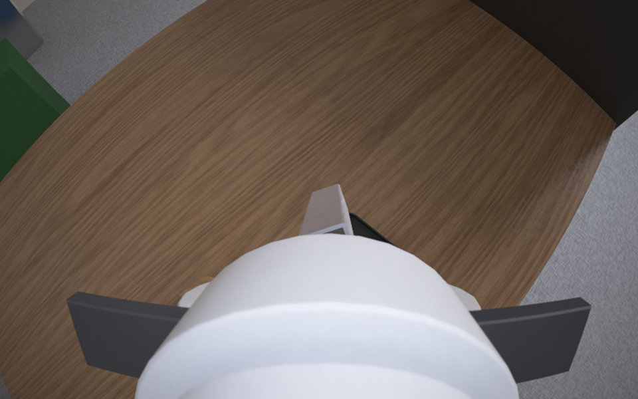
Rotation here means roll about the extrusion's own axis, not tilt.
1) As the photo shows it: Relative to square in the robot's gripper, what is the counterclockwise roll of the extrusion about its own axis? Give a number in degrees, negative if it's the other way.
19
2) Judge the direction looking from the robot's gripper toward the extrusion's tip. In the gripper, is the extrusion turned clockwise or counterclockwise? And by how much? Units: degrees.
Counterclockwise, 19°
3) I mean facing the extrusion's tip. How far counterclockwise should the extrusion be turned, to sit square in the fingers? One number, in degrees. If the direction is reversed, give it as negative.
19
